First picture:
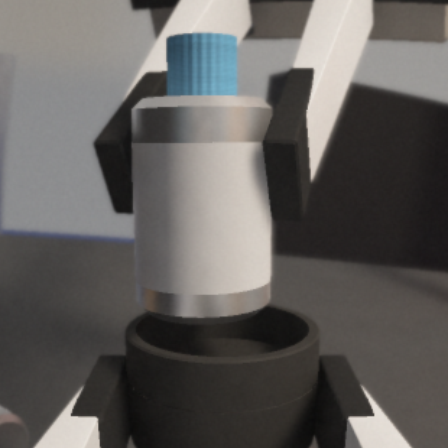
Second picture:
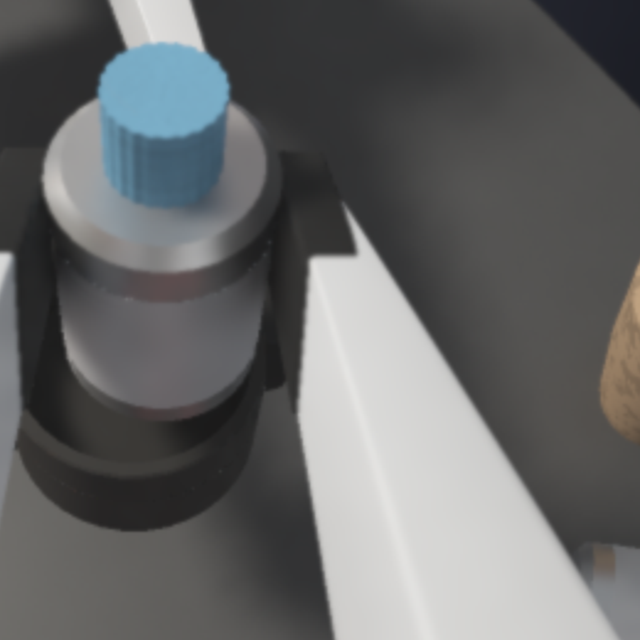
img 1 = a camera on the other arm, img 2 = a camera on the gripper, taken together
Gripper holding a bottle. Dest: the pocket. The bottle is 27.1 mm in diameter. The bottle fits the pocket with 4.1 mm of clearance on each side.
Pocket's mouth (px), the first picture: (222, 326)
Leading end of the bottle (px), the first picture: (203, 307)
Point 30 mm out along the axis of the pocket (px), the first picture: (222, 178)
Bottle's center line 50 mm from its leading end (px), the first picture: (201, 57)
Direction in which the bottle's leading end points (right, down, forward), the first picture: [0.00, 0.95, 0.30]
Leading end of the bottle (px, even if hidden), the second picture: (160, 341)
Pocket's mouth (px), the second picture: (132, 352)
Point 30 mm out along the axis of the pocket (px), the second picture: (128, 237)
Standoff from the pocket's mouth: 4 mm
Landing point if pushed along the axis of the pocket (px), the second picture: (160, 353)
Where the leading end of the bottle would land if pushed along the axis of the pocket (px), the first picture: (203, 324)
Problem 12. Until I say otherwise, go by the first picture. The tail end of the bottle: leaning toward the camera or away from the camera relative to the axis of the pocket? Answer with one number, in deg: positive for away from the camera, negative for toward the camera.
0
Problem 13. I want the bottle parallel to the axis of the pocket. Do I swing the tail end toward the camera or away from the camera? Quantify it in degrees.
0°
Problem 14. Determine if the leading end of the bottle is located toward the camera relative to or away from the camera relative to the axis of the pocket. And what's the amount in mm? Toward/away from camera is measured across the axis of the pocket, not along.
Away, 1 mm
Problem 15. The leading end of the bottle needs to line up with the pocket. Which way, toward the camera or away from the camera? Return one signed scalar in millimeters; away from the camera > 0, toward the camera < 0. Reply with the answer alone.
-1
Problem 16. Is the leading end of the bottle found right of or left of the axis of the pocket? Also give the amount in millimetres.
Left, 4 mm
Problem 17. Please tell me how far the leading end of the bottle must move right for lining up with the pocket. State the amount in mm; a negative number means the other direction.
+4
